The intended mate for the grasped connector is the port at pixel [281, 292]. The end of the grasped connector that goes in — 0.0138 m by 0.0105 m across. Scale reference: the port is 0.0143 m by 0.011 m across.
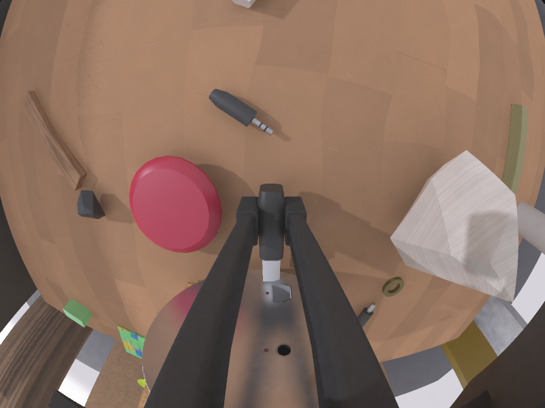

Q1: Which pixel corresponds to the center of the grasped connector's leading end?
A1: x=271, y=274

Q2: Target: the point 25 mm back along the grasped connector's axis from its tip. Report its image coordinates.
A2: x=271, y=242

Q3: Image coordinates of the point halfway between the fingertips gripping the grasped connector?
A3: x=271, y=212

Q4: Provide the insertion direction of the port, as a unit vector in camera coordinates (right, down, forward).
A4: [0.06, 0.92, 0.38]

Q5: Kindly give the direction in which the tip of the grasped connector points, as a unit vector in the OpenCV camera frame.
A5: [0.00, 0.91, 0.40]

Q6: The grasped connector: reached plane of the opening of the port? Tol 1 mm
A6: yes

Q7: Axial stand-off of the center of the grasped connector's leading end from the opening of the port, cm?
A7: 0.05 cm

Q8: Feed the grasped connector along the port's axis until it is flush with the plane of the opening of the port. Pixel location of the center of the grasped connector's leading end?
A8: x=271, y=275

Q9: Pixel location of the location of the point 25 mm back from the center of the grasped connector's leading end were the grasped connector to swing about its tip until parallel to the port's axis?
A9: x=268, y=242

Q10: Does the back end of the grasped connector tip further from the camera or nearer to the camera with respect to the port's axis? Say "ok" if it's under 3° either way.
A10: ok

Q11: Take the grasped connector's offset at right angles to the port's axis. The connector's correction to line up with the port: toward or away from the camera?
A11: Toward

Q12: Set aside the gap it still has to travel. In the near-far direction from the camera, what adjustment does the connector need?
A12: Move it nearer the camera.

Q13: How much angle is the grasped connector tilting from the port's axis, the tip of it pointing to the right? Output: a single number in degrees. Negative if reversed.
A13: -3

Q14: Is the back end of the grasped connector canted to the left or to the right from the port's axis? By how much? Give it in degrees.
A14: right, 3°
